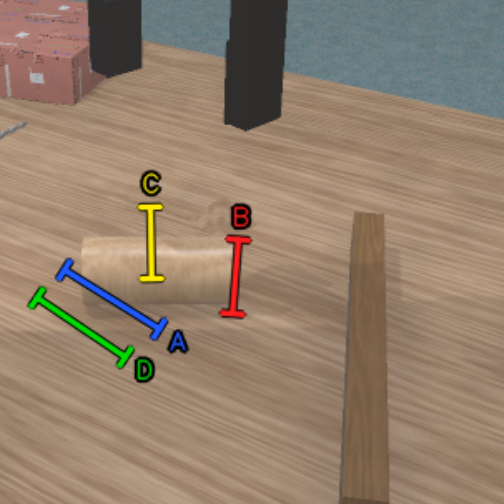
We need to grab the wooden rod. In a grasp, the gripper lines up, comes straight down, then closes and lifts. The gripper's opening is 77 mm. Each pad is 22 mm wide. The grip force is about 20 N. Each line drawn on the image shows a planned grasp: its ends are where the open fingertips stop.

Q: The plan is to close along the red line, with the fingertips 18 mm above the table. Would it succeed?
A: Yes.
